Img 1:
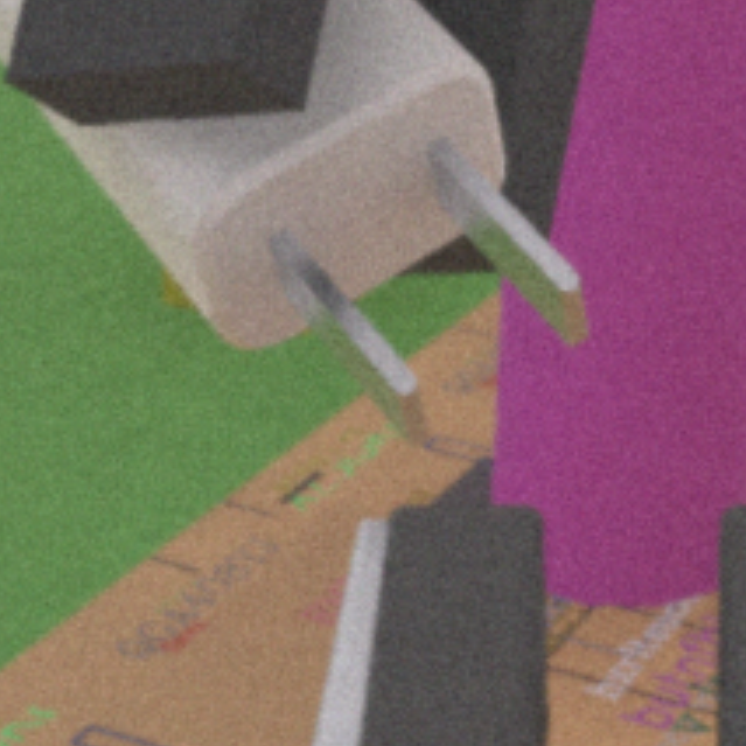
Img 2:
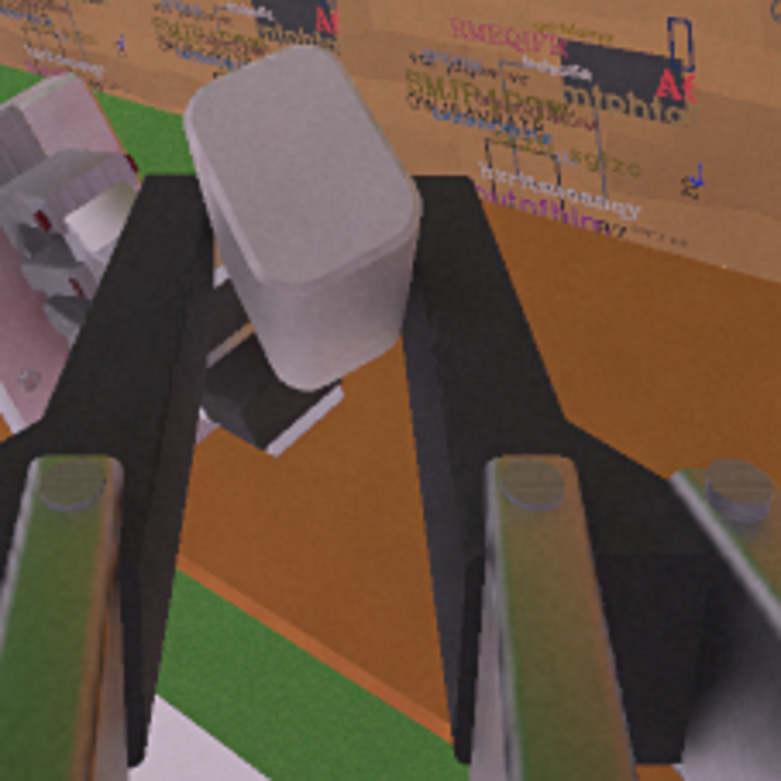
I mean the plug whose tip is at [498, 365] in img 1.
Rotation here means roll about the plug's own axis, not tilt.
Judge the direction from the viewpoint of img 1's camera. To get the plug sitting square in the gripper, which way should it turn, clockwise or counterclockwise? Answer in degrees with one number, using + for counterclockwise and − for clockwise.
28
